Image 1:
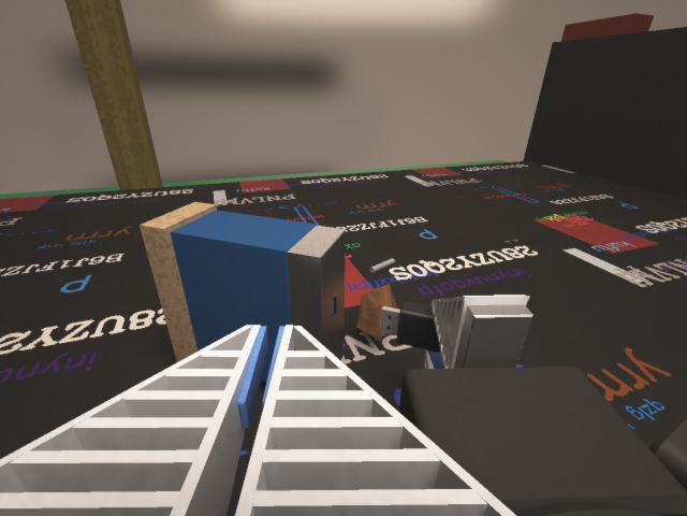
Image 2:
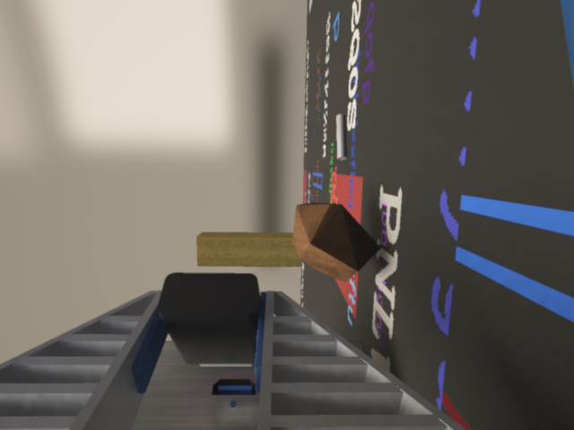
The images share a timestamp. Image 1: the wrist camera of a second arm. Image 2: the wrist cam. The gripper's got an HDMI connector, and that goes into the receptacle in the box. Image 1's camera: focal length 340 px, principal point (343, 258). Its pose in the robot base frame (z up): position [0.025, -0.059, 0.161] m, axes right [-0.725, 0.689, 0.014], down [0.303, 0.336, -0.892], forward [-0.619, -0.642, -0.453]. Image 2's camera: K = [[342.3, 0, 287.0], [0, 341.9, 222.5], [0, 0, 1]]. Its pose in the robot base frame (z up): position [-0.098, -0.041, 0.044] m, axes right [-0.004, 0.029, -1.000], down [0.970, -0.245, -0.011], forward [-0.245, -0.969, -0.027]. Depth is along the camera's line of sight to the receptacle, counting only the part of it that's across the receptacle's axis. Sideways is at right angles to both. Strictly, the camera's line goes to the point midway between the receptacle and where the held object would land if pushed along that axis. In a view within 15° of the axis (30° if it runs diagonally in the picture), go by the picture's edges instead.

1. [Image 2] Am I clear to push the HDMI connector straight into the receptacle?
Yes. It's lined up and straight, so slide it straight in.
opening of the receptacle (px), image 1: (334, 308)
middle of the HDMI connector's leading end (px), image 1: (381, 318)
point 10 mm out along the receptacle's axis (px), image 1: (353, 312)
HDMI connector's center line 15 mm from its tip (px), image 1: (412, 324)
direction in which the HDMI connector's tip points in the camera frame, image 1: [-0.95, -0.16, 0.28]
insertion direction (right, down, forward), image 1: [-0.95, -0.15, 0.28]
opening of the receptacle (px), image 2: (234, 386)
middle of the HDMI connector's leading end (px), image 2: (227, 358)
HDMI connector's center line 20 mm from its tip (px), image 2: (218, 327)
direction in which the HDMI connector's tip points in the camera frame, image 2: [-0.03, 0.67, 0.74]
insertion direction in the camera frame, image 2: [-0.03, 0.67, 0.74]
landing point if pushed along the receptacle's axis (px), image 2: (234, 386)
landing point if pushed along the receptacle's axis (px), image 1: (334, 308)
